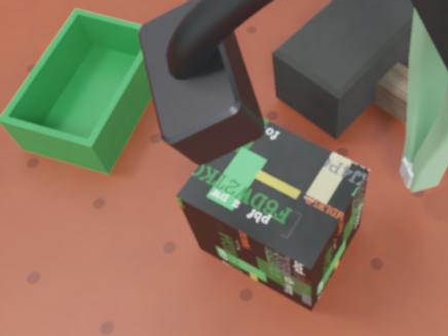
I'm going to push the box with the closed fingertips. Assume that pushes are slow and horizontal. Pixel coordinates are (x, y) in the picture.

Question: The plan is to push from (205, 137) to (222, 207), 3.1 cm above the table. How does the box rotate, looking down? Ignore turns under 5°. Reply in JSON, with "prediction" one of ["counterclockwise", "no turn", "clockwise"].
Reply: {"prediction": "counterclockwise"}
